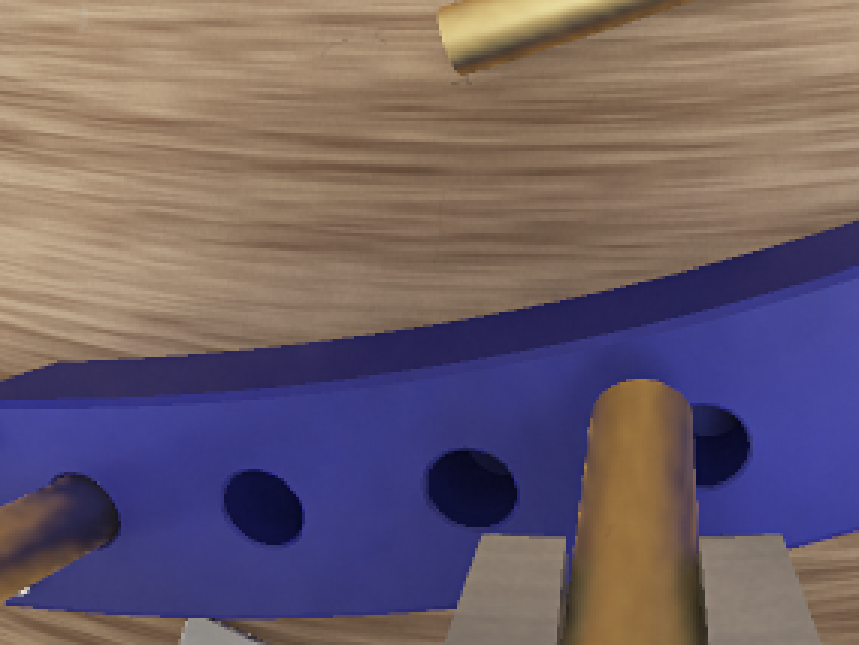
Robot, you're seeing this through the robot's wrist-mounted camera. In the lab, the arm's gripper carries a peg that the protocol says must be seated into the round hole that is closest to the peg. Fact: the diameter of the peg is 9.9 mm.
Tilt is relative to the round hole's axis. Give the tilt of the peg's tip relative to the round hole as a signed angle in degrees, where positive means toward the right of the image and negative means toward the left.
-6.2°

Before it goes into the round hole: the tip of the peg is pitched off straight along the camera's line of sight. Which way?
Toward the lens

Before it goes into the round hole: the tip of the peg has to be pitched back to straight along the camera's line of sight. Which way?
Away from the lens

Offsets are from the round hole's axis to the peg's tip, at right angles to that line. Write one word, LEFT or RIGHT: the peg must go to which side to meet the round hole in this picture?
RIGHT

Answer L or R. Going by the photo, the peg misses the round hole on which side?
L

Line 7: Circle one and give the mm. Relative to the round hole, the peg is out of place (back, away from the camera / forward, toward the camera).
Forward, toward the camera, 6 mm

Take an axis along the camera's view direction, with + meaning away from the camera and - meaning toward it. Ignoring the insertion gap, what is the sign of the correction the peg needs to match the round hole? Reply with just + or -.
+

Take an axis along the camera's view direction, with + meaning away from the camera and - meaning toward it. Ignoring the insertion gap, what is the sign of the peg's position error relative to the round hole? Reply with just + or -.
-
